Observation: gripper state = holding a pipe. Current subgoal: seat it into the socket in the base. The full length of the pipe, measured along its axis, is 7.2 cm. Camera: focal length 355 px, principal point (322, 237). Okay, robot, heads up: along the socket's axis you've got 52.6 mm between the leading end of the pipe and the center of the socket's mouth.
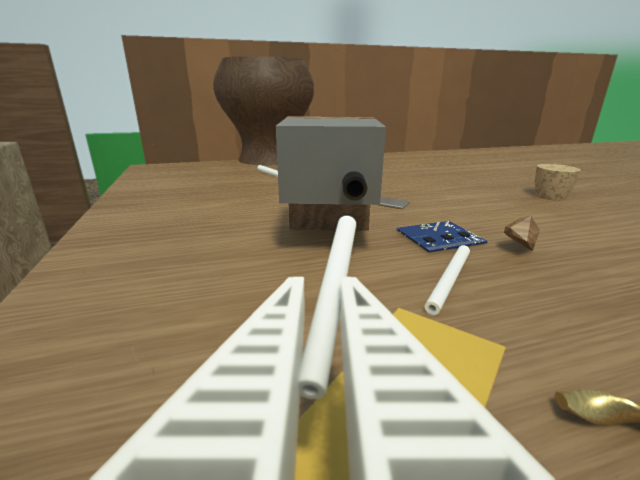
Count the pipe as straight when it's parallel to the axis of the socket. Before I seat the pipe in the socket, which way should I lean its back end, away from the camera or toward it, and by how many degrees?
Toward the camera, by 8 degrees.

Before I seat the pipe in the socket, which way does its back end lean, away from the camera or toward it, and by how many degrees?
Away from the camera, by 8 degrees.

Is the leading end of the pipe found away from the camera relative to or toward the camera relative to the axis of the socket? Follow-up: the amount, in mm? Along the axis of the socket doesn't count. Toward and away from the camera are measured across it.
2 mm toward

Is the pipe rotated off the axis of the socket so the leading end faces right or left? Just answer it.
right

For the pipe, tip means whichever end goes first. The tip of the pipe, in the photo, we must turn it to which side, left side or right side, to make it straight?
left

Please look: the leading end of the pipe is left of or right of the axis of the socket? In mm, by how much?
6 mm left

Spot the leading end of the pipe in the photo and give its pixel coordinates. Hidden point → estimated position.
(347, 223)

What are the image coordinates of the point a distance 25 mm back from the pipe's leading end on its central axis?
(338, 262)

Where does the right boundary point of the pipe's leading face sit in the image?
(356, 223)

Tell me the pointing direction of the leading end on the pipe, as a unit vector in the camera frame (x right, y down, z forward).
[0.17, -0.54, 0.83]

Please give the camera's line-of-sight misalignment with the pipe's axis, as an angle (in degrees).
31

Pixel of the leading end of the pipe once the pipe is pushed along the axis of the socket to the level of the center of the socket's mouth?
(342, 187)
